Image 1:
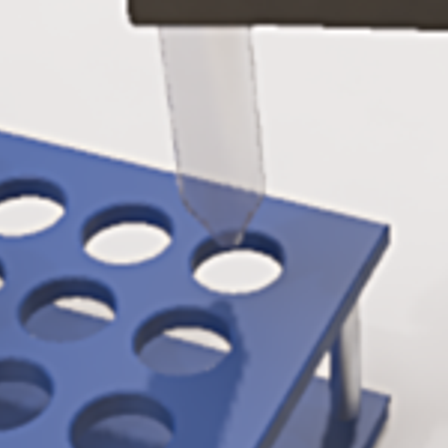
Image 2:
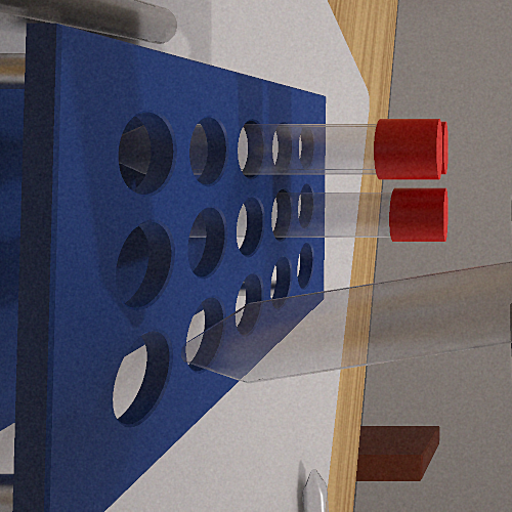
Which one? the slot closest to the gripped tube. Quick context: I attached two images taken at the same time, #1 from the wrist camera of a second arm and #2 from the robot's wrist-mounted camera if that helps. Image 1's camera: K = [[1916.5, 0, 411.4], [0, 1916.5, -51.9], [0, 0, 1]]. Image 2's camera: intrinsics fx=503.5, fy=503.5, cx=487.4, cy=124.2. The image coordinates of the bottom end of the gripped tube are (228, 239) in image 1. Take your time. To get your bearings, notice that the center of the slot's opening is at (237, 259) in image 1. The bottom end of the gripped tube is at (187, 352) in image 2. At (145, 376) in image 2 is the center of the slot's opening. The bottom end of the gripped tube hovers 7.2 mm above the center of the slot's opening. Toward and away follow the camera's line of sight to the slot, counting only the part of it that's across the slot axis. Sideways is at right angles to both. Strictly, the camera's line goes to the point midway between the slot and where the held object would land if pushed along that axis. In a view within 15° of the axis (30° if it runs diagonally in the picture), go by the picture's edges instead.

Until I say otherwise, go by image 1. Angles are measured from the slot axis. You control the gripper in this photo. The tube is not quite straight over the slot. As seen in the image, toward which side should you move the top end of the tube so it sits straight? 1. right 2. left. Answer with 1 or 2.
1
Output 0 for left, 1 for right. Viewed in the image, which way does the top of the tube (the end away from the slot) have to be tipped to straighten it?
1
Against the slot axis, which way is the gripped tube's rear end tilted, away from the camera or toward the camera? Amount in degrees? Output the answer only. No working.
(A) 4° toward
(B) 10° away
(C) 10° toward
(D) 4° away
C
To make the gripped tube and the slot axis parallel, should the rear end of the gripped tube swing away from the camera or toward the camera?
away
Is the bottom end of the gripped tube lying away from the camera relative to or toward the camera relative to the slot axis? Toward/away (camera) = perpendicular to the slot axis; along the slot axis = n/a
toward
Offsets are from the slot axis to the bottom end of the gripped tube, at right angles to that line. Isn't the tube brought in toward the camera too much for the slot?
Yes
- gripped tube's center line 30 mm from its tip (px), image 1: (211, 90)
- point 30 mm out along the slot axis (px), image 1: (228, 91)
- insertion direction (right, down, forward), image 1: [-0.01, 0.86, 0.52]
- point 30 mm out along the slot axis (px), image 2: (331, 376)
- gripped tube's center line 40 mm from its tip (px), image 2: (432, 313)
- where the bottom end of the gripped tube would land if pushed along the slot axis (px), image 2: (142, 352)
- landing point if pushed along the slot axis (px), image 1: (230, 278)
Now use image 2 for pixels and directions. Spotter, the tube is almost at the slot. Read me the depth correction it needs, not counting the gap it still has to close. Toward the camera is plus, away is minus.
-2.6 mm
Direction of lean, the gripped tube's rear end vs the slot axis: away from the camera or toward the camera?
toward
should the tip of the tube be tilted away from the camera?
no
